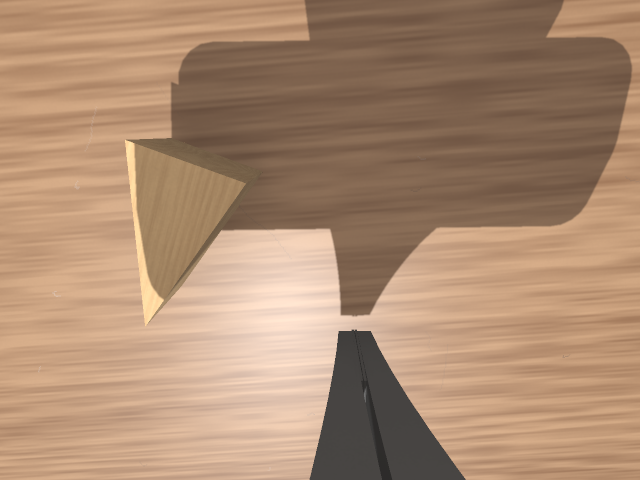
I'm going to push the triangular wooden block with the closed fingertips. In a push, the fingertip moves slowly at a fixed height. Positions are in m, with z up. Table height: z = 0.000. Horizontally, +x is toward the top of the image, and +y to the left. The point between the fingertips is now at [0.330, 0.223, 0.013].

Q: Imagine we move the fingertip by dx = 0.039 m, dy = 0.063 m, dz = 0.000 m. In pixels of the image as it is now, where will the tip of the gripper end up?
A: [180, 243]

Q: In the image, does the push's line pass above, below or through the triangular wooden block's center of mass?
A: Below it

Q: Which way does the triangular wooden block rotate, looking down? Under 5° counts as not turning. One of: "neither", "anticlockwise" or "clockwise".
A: clockwise

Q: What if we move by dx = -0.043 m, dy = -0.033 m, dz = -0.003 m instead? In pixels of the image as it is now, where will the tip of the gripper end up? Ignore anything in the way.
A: [427, 421]
